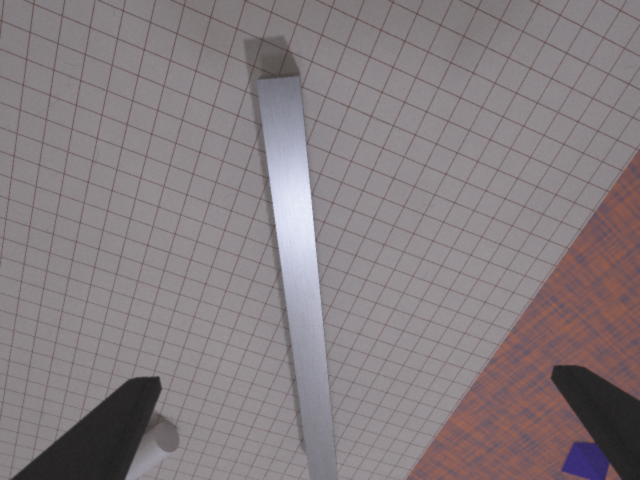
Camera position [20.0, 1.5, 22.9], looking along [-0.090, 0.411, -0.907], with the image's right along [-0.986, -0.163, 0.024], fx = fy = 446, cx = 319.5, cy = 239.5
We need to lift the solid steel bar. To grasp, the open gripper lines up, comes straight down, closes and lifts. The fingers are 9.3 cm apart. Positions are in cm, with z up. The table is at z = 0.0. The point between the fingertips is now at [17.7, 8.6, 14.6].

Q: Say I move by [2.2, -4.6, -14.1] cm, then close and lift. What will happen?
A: It swings in the fingers, since they grip too far from its center of mass.

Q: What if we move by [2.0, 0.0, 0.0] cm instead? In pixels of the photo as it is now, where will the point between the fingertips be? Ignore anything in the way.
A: [274, 367]

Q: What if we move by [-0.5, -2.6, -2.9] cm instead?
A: [382, 232]

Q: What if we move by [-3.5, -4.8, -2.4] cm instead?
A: [523, 175]

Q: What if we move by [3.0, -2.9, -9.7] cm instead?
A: [275, 145]
